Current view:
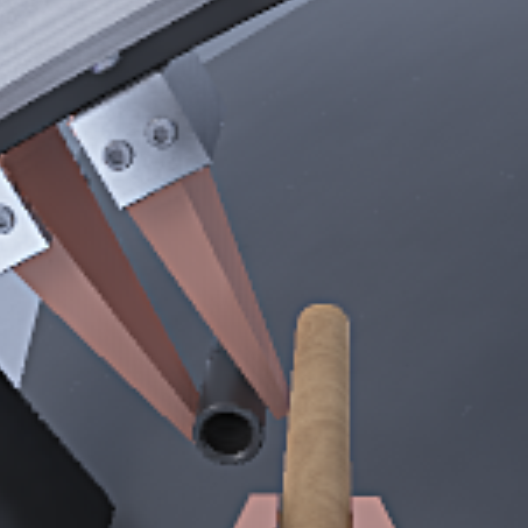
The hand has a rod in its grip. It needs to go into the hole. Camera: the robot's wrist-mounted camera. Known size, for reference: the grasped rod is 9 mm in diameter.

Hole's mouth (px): (227, 435)
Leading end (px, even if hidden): (323, 323)
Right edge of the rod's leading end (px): (341, 324)
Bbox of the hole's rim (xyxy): [203, 414, 252, 456]
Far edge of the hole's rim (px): (226, 456)
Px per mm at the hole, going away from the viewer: 4.6
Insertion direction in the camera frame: [0.02, -0.41, 0.91]
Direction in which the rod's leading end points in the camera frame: [0.04, -0.46, 0.88]
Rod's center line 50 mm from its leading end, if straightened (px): (324, 485)
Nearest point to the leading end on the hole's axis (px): (226, 441)
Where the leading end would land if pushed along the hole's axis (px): (323, 318)

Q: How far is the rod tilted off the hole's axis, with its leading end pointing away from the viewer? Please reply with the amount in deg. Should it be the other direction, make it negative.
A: -3

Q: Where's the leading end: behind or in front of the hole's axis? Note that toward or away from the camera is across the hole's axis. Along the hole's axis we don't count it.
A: In front

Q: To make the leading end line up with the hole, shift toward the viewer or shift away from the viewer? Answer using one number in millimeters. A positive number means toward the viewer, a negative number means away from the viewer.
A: -25.6
